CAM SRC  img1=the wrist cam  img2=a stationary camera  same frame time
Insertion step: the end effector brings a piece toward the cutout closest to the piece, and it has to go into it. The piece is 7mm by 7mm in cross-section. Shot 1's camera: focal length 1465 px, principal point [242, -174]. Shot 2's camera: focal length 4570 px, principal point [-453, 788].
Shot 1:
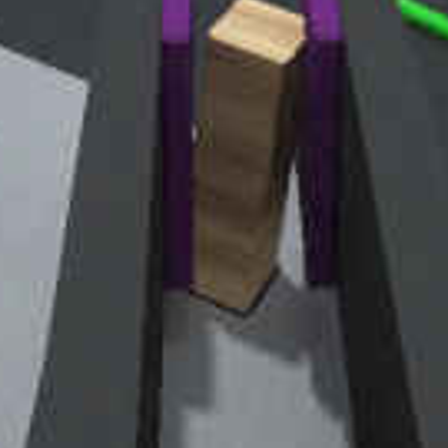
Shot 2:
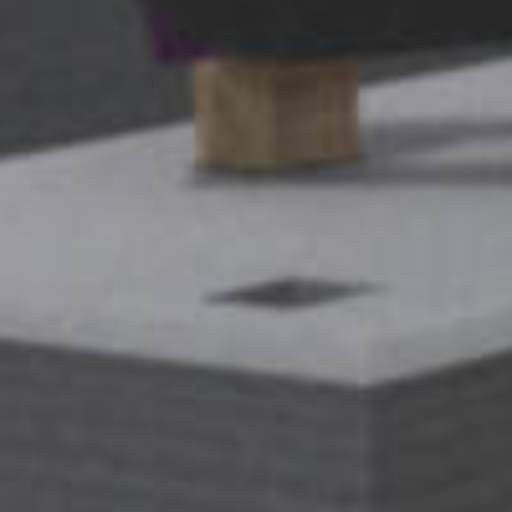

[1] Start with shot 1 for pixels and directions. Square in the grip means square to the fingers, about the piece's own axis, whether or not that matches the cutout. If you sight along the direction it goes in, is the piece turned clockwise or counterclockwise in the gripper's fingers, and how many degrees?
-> Clockwise, 27 degrees
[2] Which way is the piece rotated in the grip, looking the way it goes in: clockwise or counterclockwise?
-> clockwise
